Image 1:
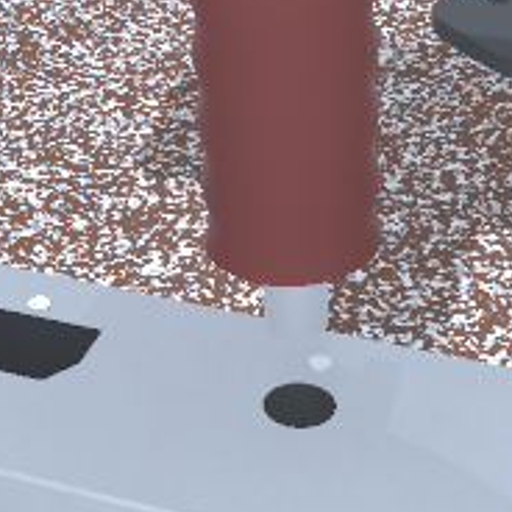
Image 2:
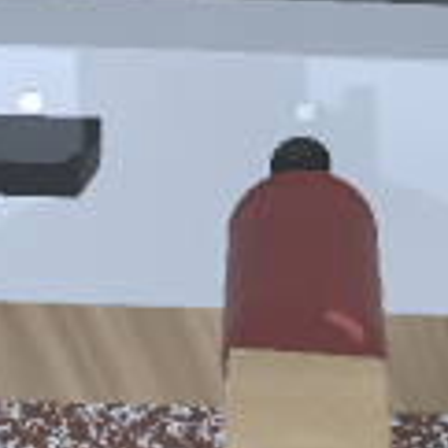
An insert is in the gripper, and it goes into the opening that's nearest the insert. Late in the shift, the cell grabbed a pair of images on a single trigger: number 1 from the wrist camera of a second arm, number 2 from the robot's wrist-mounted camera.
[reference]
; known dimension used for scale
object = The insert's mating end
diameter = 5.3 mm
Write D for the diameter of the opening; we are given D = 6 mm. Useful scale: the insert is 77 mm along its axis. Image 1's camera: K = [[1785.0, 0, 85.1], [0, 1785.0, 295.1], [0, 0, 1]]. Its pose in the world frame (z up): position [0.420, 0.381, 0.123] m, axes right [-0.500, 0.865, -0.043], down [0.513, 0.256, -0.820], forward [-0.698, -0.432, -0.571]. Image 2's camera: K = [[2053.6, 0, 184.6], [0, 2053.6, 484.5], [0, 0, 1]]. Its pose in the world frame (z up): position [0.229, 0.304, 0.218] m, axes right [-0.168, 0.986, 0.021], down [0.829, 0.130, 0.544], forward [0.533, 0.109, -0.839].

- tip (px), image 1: (296, 323)
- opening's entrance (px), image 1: (299, 405)
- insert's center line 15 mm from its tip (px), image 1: (289, 165)
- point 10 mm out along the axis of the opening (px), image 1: (302, 309)
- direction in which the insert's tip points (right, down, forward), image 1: [0.10, 0.83, 0.55]
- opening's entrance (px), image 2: (300, 165)
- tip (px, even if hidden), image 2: (301, 200)
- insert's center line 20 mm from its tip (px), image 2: (303, 297)
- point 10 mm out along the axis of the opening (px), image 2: (307, 208)
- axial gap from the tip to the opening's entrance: 8 mm
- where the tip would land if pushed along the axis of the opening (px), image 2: (295, 164)
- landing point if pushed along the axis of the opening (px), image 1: (294, 403)
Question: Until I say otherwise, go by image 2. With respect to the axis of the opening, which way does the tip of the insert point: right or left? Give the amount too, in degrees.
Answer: 3.5 deg right
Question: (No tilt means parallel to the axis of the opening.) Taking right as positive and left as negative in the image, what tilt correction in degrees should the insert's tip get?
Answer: -3.5°
